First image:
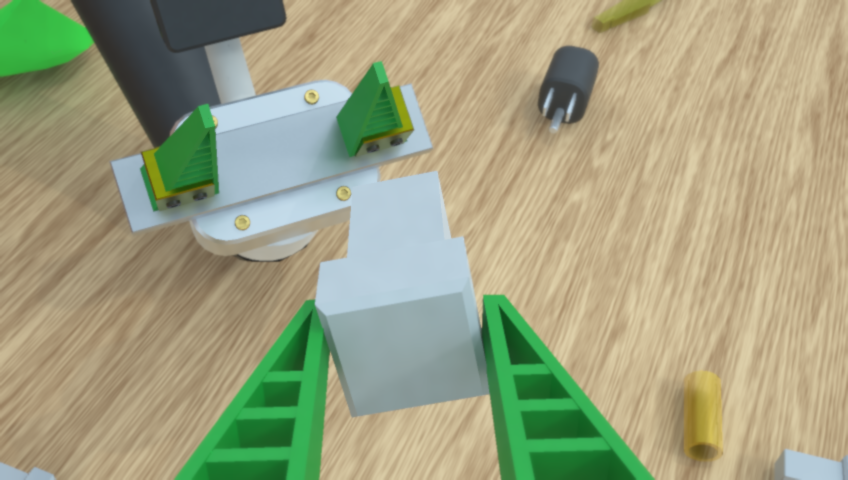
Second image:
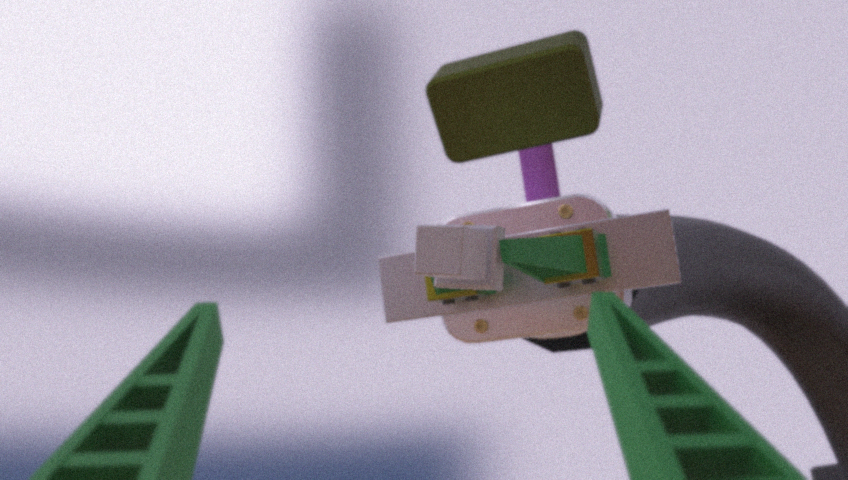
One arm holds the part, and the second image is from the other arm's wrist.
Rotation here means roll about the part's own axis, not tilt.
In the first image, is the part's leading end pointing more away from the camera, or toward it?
away

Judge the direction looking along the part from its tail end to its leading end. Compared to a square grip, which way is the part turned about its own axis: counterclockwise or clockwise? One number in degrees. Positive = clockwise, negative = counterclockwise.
-10

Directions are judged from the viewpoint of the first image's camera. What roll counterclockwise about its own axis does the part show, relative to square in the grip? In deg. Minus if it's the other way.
10

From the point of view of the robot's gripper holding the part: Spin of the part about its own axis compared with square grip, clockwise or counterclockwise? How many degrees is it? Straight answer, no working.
10° counterclockwise
